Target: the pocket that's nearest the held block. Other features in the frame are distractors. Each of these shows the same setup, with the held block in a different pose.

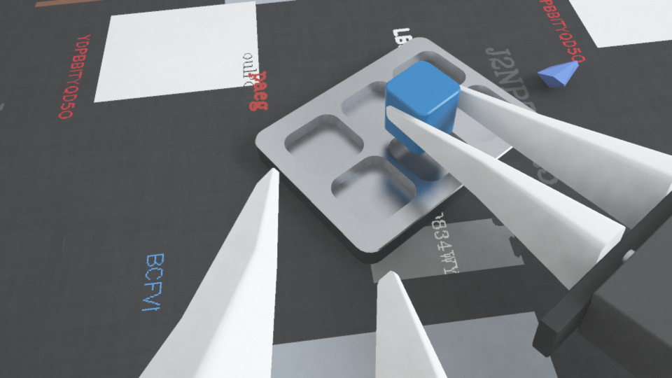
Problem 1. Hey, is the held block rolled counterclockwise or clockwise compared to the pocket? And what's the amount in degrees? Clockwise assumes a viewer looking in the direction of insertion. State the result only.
0 deg

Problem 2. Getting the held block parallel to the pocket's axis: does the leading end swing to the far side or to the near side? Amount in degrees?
3 deg to the near side

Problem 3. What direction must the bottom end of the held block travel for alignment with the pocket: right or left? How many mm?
6.3 mm right
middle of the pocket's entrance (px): [429, 148]
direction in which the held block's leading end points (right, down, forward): [0.06, 0.55, 0.83]

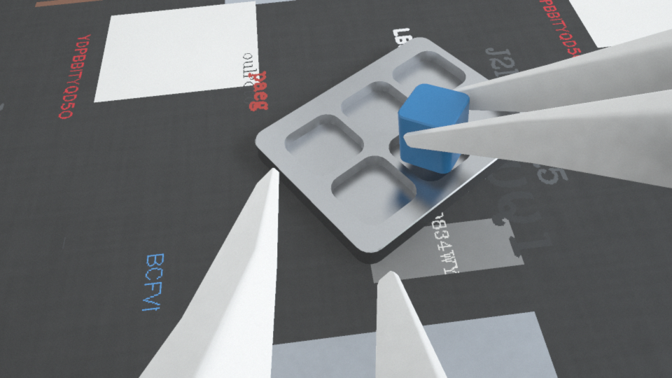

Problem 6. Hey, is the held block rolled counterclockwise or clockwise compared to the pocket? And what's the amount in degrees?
20 deg counterclockwise

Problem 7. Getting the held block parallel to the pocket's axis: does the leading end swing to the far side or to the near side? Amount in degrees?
5 deg to the far side

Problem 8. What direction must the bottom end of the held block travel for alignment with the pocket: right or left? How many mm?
1.9 mm left
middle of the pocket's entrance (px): [429, 148]
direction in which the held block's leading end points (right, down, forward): [0.13, 0.66, 0.74]

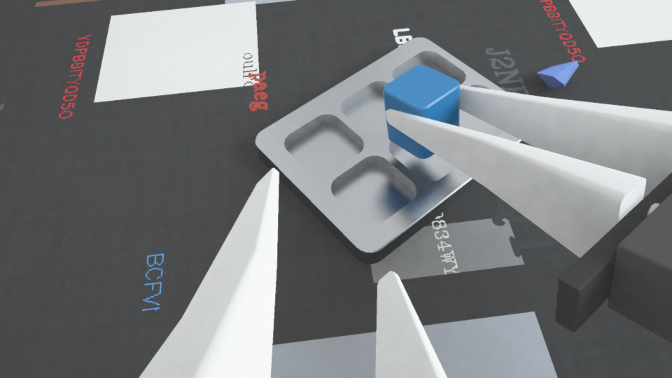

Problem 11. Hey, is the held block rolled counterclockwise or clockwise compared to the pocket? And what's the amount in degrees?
0 deg

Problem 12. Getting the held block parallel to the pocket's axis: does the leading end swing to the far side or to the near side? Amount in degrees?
8 deg to the far side

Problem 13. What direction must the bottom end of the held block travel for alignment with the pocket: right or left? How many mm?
3.5 mm right
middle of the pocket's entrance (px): [429, 148]
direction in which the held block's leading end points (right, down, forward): [0.16, 0.70, 0.70]

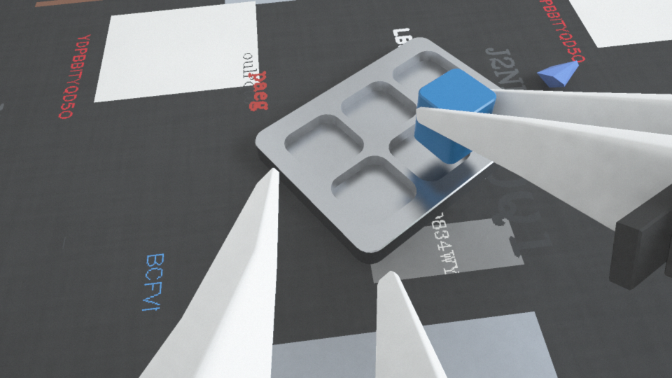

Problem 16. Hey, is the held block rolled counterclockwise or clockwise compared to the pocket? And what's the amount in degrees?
2 deg clockwise

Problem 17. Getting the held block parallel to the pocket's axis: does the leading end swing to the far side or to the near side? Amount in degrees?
1 deg to the far side

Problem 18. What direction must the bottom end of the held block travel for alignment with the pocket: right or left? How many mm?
7.9 mm left
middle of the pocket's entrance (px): [429, 148]
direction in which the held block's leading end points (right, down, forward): [0.04, 0.60, 0.80]

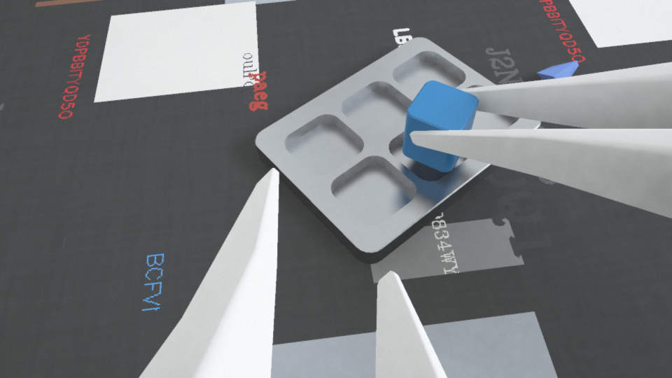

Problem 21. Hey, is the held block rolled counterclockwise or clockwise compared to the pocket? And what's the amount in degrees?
19 deg counterclockwise

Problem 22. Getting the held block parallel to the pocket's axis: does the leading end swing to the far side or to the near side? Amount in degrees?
0 deg

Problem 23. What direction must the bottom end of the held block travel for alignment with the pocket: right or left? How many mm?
2.5 mm left
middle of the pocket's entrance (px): [429, 148]
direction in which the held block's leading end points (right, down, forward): [0.03, 0.58, 0.81]
